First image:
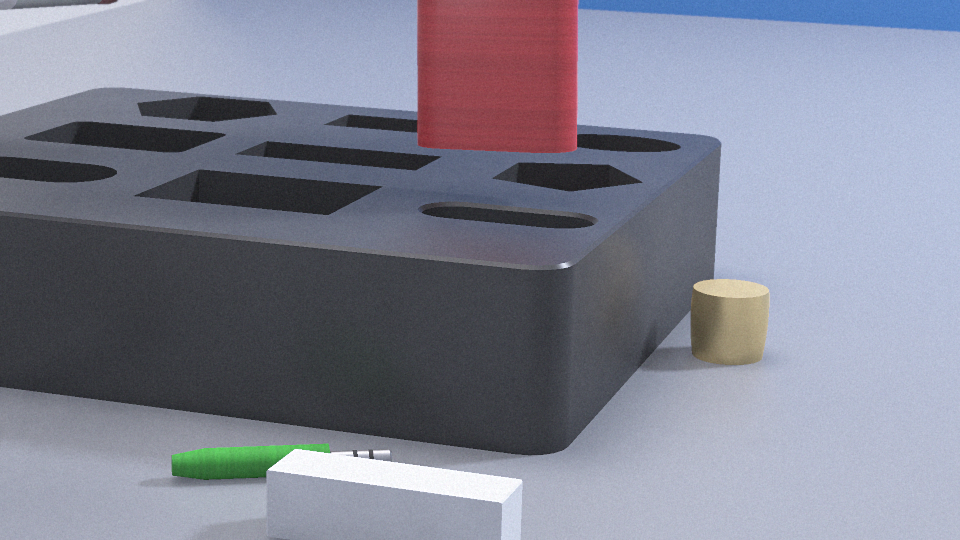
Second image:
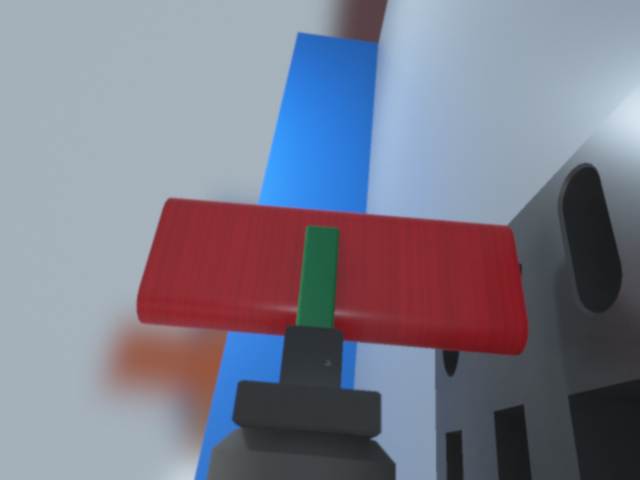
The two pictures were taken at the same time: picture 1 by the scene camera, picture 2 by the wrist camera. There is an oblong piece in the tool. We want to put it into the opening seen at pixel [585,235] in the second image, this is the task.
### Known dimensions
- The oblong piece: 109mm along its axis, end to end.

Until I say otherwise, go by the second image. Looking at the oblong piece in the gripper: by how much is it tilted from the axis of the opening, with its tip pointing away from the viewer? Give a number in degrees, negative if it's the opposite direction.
-1

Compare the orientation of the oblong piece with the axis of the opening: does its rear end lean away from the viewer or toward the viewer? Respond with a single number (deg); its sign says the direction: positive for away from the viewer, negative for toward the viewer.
1

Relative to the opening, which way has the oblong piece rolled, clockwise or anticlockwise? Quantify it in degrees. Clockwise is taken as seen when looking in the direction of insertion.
0°

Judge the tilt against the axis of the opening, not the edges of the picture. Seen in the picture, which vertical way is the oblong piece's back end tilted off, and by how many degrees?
Down, 3°

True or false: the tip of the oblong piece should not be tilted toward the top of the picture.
True

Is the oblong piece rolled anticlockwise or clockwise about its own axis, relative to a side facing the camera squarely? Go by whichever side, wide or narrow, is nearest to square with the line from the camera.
Anticlockwise

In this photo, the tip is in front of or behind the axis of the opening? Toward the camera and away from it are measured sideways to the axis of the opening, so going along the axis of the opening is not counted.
Behind

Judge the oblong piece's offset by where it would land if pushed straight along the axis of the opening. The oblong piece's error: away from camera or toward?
Away from the camera.

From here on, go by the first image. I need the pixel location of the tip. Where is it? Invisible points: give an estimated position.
(496, 146)

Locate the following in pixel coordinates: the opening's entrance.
(507, 214)

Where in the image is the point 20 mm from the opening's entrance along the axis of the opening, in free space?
(509, 135)

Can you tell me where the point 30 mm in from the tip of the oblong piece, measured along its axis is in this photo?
(496, 29)

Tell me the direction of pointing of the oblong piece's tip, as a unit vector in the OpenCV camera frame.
[0.00, 0.98, 0.19]

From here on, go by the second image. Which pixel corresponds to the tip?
(509, 287)

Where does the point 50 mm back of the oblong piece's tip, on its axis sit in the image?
(348, 273)

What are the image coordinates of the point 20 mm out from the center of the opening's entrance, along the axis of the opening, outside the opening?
(514, 225)

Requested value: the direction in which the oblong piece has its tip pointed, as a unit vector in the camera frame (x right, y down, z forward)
[1.00, 0.08, -0.01]

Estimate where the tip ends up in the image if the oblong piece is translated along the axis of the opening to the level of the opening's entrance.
(550, 292)

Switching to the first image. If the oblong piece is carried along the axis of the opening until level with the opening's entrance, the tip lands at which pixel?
(495, 196)

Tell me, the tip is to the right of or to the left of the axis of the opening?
Left

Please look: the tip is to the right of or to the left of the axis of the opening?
Left

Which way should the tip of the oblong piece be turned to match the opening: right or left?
Left

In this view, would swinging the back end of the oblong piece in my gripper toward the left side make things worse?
Yes
